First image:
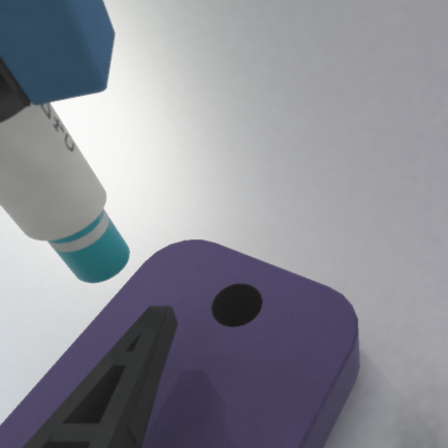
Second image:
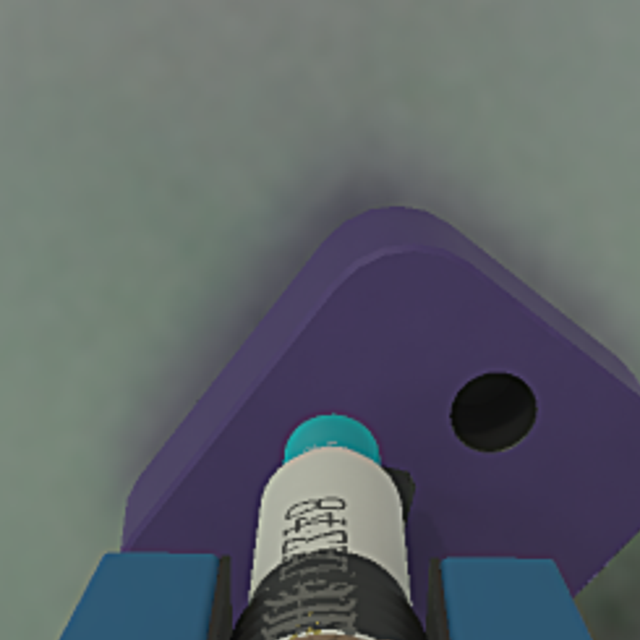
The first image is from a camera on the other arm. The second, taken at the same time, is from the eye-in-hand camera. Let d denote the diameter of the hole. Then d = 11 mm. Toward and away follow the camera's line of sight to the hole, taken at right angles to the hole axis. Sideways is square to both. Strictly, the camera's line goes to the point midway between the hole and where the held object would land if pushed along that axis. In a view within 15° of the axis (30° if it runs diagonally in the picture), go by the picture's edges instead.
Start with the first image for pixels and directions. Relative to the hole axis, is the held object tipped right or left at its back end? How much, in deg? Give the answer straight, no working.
3° left
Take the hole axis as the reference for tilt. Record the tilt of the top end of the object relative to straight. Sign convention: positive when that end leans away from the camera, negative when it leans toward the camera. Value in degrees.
4°
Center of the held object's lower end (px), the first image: (103, 261)
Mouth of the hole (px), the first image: (237, 304)
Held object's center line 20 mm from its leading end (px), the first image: (49, 188)
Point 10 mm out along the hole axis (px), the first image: (227, 279)
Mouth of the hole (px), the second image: (493, 413)
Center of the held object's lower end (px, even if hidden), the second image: (332, 457)
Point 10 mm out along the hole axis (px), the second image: (508, 446)
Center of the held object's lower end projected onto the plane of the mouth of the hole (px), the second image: (321, 392)
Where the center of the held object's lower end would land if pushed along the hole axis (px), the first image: (135, 311)
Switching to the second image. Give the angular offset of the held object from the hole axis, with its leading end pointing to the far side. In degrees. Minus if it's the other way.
4
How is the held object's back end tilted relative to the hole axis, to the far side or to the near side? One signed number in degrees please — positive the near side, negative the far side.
4
